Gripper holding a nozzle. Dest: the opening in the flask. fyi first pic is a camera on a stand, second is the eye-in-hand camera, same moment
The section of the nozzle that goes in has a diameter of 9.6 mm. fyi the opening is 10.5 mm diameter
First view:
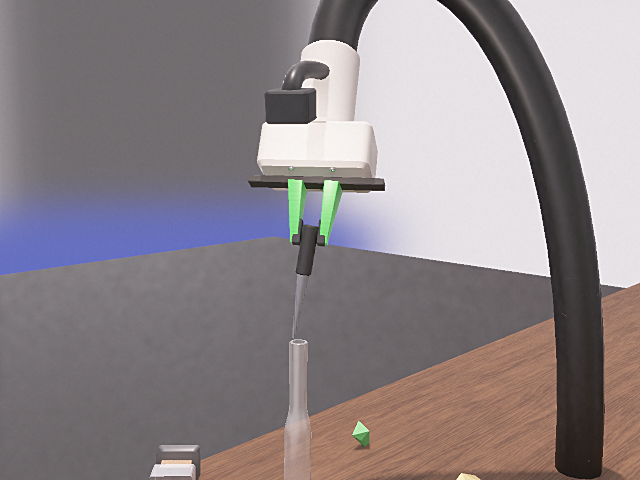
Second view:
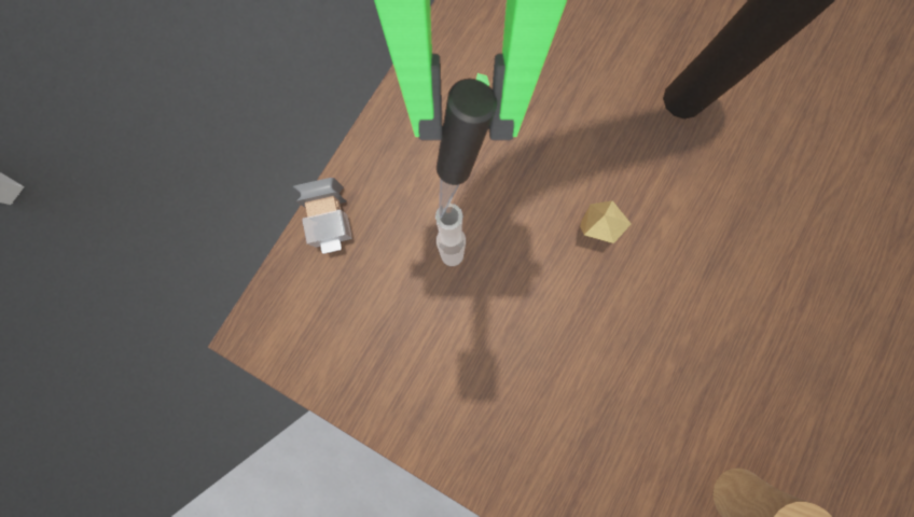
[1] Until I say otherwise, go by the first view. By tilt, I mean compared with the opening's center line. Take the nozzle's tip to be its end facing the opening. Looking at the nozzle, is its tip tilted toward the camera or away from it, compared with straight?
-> toward

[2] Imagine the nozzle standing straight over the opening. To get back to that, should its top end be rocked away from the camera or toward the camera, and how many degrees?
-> Toward the camera, 3 degrees.

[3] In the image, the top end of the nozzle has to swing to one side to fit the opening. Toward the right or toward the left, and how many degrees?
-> Toward the left, 9°

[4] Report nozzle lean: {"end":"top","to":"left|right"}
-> {"end":"top","to":"right"}

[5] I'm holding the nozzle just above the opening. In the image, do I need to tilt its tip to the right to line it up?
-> Yes

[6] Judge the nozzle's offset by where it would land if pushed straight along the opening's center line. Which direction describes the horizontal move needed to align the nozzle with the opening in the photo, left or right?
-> Right

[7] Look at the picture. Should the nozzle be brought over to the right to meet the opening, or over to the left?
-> right

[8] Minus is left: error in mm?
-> -4 mm
